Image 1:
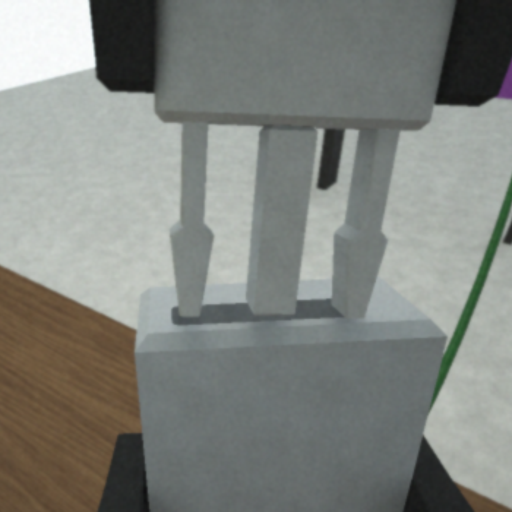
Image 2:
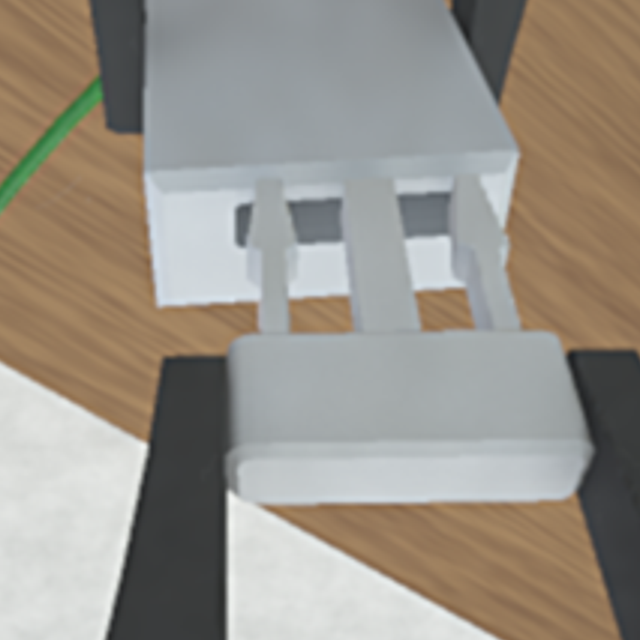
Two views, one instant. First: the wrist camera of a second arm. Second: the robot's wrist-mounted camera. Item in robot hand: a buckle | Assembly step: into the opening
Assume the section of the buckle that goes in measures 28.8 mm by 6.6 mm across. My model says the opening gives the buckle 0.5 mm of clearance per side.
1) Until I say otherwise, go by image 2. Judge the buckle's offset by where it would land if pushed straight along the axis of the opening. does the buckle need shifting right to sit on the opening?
no

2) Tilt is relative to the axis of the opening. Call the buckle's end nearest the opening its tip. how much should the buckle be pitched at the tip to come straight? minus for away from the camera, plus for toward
-3°

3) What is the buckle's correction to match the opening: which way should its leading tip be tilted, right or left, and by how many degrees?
Left, 5 degrees

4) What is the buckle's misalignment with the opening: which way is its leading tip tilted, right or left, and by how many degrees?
Right, 5 degrees

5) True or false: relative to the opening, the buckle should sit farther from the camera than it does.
True
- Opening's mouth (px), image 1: [265, 311]
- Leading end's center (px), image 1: [268, 309]
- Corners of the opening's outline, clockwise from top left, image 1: [170, 306], [350, 297], [368, 316], [171, 325]
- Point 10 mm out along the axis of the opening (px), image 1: [268, 248]
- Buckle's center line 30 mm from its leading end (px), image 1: [293, 68]
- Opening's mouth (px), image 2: [352, 219]
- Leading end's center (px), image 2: [366, 196]
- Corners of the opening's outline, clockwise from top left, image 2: [233, 203], [474, 189], [466, 235], [234, 249]
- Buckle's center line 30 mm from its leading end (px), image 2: [397, 406]
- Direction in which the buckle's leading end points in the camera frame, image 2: [0.00, -0.68, 0.73]
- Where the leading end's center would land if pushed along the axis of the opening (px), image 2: [362, 181]
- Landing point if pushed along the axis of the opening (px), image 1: [267, 327]

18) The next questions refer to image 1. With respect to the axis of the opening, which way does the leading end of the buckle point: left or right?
Left
